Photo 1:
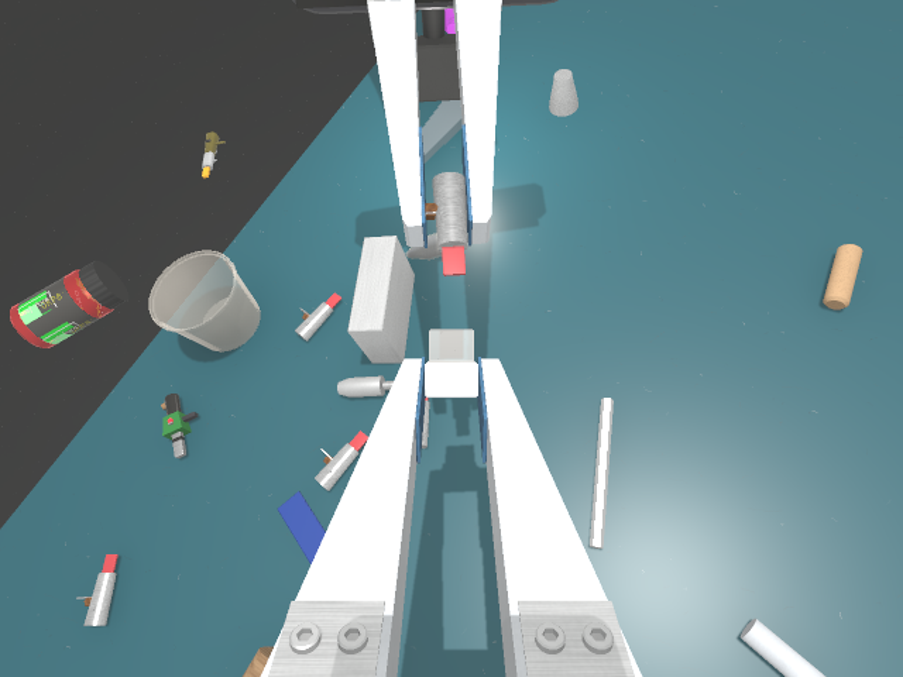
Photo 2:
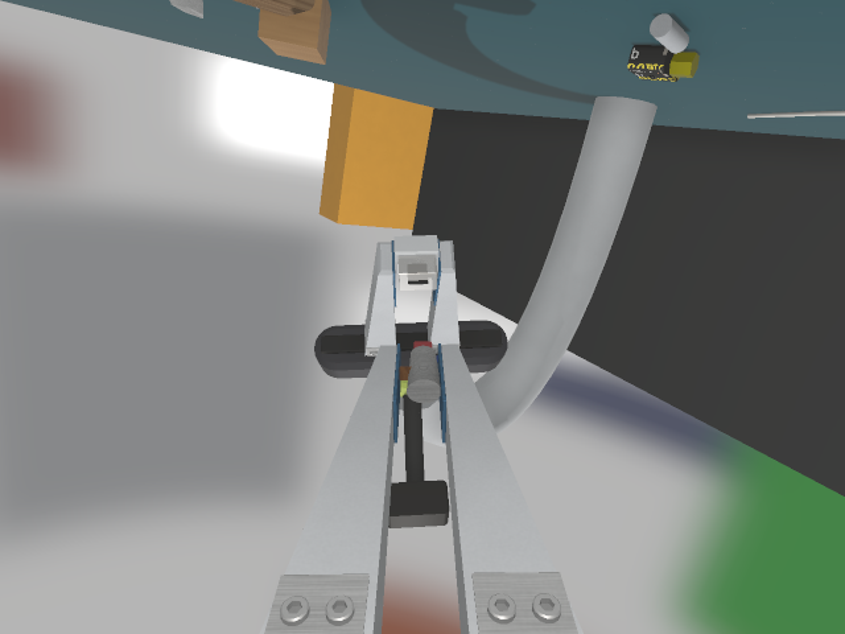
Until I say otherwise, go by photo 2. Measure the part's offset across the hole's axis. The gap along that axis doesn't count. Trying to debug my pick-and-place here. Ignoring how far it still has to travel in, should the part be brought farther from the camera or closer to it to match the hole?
Closer
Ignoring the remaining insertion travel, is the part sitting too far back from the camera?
Yes.
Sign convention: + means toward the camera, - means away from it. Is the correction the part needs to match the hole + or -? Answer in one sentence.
The correction is +.
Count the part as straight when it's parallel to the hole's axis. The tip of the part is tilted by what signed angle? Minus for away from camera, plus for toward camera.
-23°
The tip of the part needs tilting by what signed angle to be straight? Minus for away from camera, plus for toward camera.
+23°
